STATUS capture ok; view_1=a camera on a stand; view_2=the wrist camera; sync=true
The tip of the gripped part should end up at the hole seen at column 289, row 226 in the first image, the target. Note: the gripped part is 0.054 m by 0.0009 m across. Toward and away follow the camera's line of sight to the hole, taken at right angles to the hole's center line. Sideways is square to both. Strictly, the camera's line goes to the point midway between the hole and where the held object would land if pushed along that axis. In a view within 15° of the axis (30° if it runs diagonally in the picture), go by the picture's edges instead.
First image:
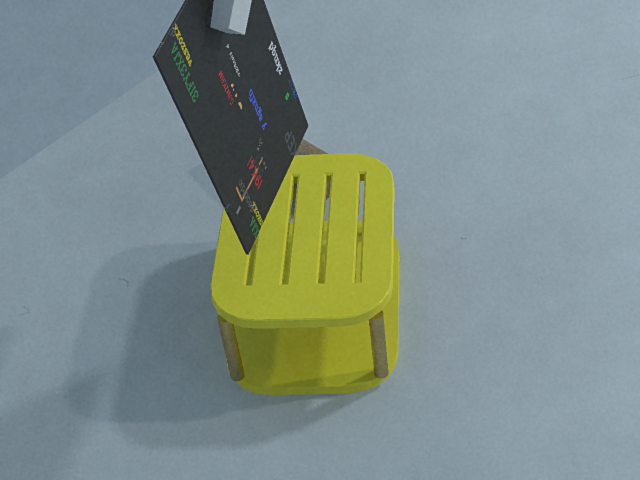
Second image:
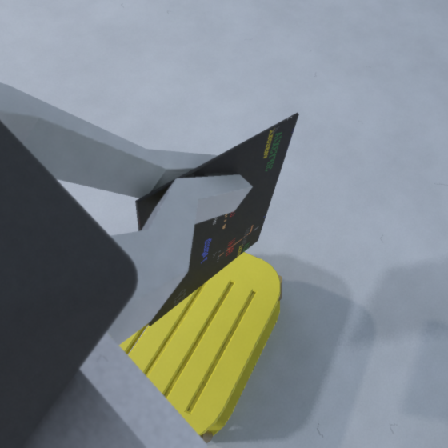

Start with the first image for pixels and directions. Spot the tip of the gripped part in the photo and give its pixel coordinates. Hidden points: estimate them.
[278, 188]
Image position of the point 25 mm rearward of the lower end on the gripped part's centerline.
[257, 136]
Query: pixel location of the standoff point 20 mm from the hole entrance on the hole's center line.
[283, 183]
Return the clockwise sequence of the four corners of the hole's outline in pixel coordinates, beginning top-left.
[292, 176], [297, 176], [286, 281], [281, 281]
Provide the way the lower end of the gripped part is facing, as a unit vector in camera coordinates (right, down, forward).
[0.23, 0.60, 0.77]
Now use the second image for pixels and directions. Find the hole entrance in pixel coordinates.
[200, 335]
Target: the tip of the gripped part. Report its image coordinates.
[209, 278]
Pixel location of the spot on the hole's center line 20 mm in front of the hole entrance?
[193, 325]
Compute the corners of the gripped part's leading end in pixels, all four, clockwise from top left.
[151, 322], [254, 241], [255, 242], [153, 324]
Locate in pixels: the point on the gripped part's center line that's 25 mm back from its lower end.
[213, 251]
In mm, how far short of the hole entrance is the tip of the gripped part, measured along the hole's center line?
32.6 mm
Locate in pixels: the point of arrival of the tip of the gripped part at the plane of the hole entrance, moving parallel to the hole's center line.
[218, 300]
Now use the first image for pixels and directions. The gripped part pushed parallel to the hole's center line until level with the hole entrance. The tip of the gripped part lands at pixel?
[290, 260]
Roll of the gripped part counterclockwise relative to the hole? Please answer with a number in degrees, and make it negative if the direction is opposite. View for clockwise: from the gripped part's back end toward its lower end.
-19
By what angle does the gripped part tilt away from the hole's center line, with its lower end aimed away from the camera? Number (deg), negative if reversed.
7
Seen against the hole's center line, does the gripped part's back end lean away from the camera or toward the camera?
toward
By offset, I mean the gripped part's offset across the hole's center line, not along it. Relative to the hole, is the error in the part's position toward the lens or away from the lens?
Toward the lens
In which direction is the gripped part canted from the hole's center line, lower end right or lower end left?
right
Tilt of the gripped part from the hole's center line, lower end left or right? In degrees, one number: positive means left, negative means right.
-9
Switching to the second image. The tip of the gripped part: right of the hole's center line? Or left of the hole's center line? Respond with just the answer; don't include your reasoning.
right
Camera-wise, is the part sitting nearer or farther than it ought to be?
farther
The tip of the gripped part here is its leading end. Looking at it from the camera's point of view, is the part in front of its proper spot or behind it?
behind
